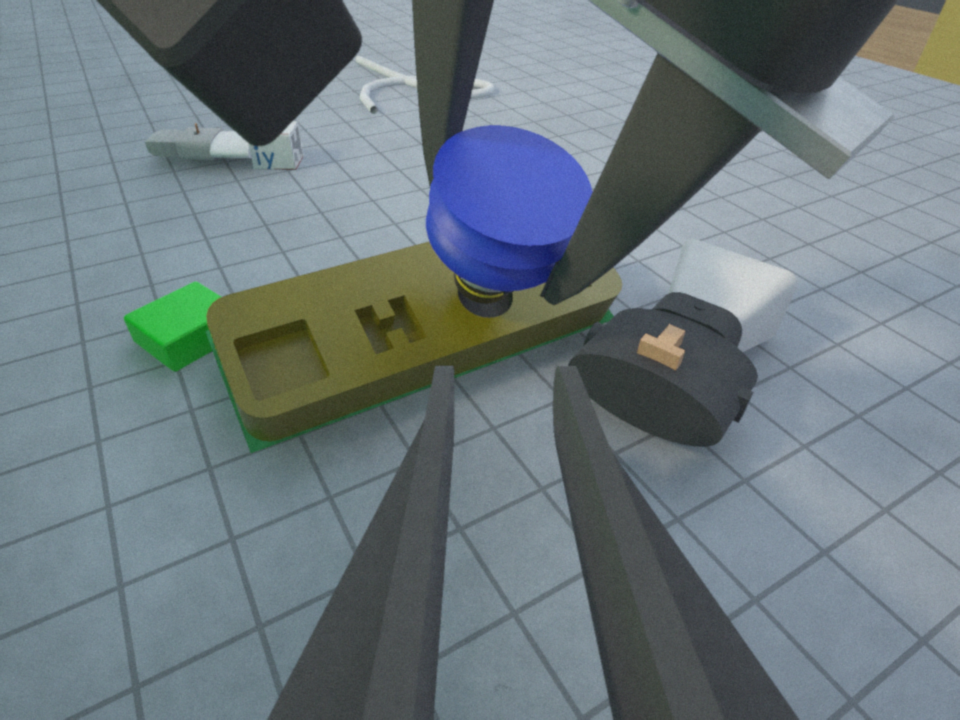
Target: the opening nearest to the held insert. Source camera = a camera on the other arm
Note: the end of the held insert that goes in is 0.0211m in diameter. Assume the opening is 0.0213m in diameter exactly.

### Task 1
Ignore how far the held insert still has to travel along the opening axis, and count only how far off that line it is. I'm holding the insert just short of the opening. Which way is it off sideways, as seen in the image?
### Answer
Left.

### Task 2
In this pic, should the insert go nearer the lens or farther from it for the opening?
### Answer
Farther
